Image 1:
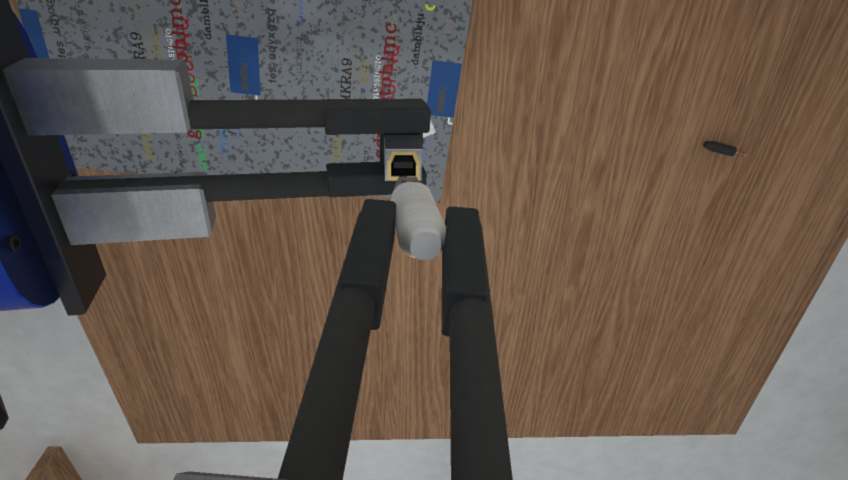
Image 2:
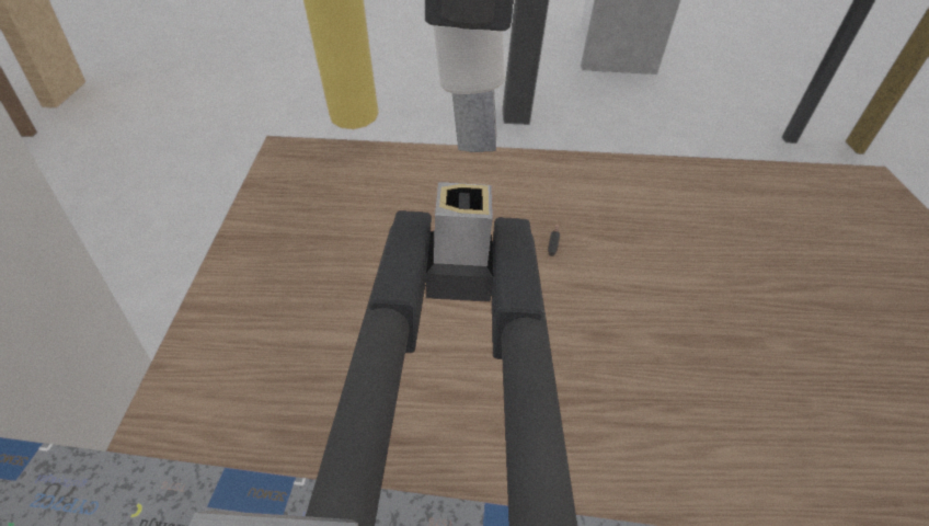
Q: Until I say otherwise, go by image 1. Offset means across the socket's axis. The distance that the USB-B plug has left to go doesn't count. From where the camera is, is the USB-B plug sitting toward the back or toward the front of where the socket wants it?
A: back
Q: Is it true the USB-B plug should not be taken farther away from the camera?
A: Yes
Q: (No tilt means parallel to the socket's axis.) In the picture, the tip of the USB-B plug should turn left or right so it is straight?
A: right
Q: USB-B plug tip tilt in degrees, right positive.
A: -3
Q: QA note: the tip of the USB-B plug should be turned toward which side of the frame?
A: Right
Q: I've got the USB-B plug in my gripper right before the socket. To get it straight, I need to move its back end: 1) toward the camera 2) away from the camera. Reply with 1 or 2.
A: 2
